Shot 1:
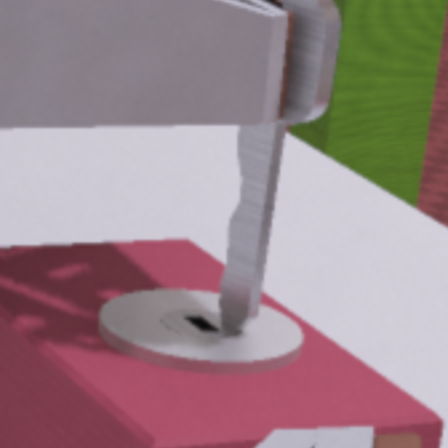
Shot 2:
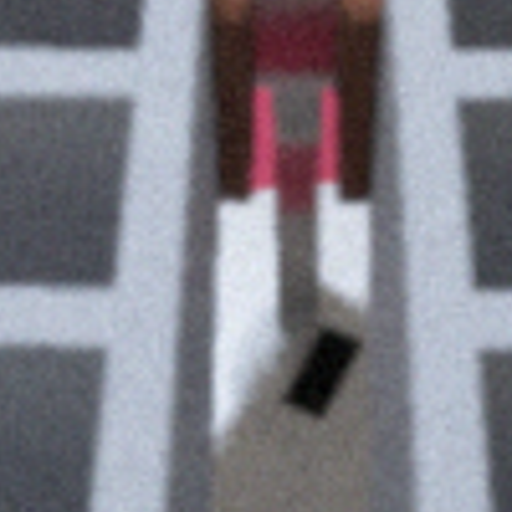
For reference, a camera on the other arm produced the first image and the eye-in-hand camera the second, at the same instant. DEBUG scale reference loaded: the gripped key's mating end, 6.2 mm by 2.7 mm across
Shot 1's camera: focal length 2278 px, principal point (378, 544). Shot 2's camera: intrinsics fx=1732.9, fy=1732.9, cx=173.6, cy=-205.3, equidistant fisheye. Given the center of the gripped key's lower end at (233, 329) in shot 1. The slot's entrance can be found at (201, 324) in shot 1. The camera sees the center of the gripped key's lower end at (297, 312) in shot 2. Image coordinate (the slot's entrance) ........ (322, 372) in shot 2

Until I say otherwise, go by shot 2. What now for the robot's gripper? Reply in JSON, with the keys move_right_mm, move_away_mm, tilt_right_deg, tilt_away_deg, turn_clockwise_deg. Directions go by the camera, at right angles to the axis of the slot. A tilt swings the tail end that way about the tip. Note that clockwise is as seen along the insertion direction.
{"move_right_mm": 1.7, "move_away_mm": -4.4, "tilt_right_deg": 0, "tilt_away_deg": -1, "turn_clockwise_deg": 25}
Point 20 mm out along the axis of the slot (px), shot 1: (217, 191)
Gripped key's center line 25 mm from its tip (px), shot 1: (257, 163)
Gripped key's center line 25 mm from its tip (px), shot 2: (297, 75)
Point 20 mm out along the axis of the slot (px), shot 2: (328, 203)
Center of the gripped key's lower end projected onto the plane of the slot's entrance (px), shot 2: (297, 313)
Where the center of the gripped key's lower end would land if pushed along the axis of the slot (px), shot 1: (232, 330)
